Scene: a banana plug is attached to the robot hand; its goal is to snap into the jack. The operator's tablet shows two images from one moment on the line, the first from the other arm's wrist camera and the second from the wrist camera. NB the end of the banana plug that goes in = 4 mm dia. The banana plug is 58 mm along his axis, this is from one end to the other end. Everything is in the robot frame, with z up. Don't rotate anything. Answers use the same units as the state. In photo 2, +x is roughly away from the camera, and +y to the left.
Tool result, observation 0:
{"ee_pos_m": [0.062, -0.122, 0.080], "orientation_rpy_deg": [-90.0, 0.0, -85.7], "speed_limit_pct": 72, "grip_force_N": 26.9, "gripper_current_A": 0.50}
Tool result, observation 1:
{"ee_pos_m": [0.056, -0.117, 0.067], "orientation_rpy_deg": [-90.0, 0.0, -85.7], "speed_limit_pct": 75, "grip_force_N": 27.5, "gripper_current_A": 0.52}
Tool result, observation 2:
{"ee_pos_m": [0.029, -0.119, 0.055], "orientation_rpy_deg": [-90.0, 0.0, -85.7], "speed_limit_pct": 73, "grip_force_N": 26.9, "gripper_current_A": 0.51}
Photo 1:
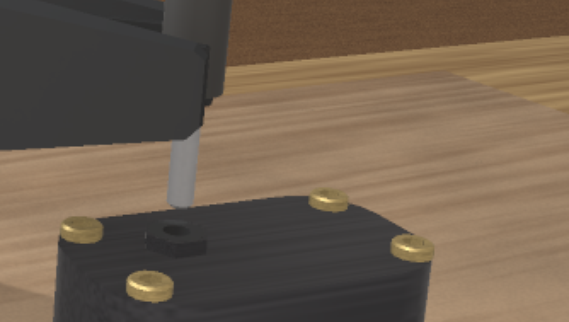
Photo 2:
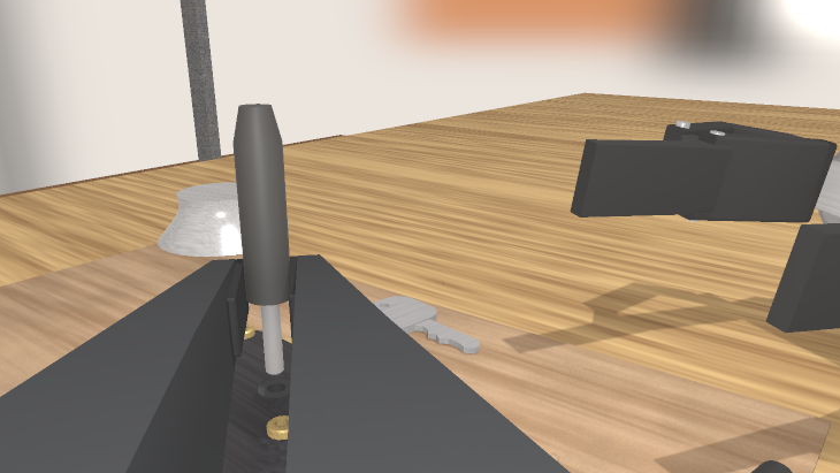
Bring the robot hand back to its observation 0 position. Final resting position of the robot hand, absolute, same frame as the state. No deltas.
[0.062, -0.122, 0.080]
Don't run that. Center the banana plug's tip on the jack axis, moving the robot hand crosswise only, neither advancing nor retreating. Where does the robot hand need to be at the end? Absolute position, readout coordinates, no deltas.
[0.029, -0.119, 0.055]
